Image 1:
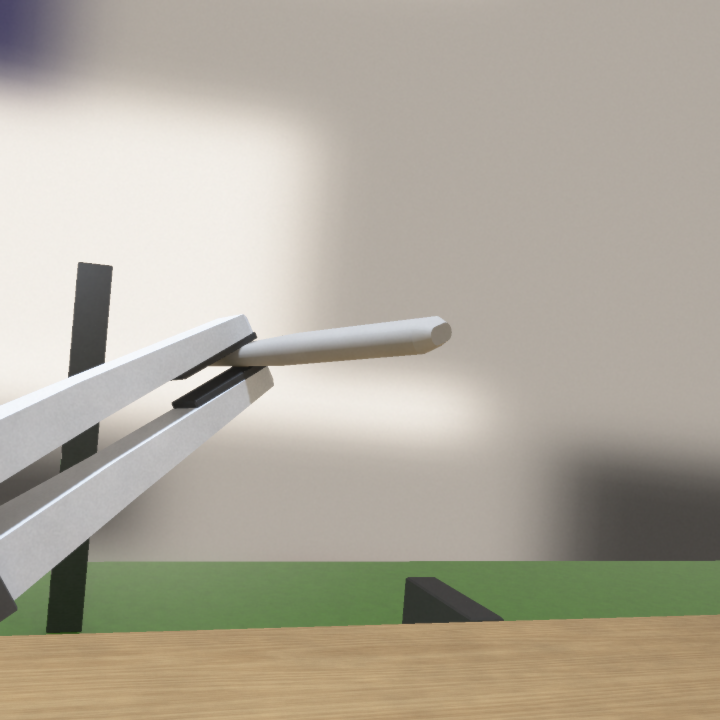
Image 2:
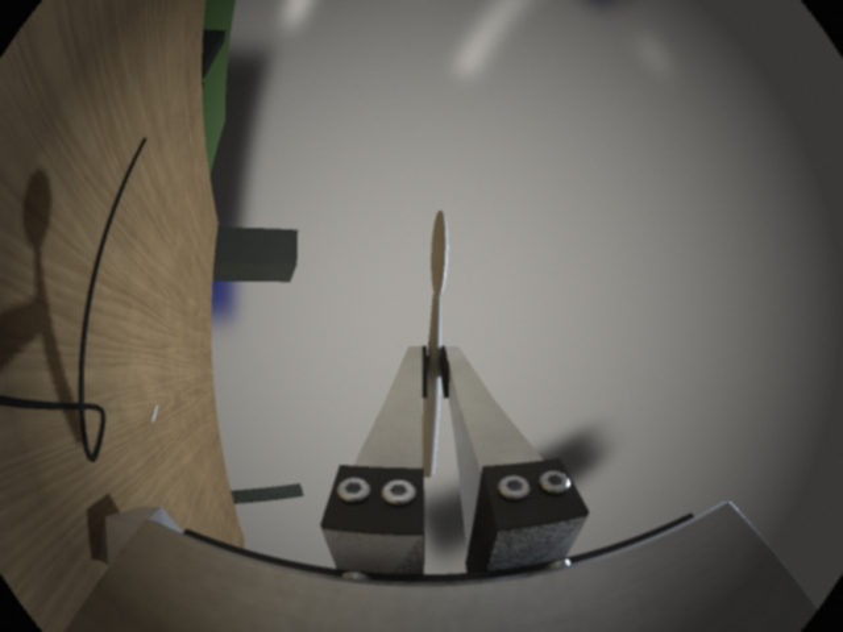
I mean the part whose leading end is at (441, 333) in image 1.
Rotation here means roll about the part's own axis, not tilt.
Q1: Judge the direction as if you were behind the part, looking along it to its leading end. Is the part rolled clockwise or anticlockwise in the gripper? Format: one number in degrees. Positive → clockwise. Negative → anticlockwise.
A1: -8
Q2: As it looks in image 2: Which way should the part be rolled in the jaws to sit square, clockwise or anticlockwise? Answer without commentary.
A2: clockwise
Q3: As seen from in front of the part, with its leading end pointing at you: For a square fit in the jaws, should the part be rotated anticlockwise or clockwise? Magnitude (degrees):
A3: anticlockwise, 8°
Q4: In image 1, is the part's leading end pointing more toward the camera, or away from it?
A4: toward
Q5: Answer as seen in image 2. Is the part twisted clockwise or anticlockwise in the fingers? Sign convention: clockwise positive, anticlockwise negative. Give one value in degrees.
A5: -8
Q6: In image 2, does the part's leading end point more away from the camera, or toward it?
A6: away
